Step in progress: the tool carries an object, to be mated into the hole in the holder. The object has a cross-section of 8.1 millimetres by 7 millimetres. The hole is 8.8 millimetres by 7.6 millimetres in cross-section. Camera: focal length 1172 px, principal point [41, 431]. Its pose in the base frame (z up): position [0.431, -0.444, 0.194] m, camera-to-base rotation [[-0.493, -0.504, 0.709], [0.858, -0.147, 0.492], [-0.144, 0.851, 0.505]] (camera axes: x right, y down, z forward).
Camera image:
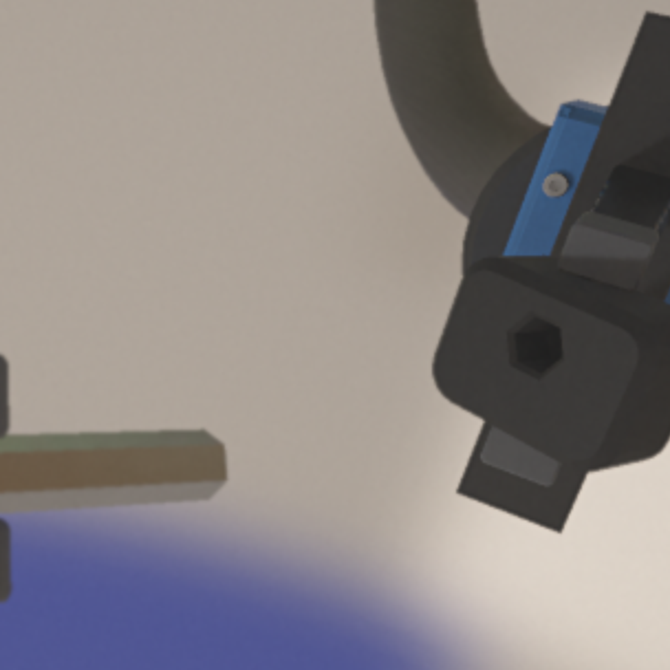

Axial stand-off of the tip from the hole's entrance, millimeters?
73.2 mm

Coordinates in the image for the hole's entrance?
[535, 345]

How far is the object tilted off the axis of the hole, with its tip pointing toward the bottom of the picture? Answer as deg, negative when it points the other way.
4.8

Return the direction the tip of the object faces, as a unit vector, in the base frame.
[-0.06, 0.99, 0.11]

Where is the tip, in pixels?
[210, 464]

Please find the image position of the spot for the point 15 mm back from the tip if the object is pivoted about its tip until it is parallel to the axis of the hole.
[106, 480]

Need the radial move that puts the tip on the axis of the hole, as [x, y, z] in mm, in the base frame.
[9.4, 0.0, -5.6]

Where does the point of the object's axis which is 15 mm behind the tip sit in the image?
[98, 469]

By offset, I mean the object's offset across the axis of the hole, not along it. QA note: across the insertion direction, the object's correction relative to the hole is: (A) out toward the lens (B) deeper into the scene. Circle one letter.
B

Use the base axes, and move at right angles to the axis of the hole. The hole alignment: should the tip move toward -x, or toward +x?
+x

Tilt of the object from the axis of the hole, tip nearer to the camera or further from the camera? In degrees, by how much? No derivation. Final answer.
4.6 degrees nearer

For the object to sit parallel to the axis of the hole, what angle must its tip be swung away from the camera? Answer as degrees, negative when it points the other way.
4.6

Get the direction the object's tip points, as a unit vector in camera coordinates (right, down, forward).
[0.87, -0.02, 0.50]

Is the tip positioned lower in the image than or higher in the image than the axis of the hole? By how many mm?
9.9 mm lower

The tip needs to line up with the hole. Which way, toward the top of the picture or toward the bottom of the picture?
up

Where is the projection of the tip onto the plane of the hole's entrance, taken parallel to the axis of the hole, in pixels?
[571, 407]
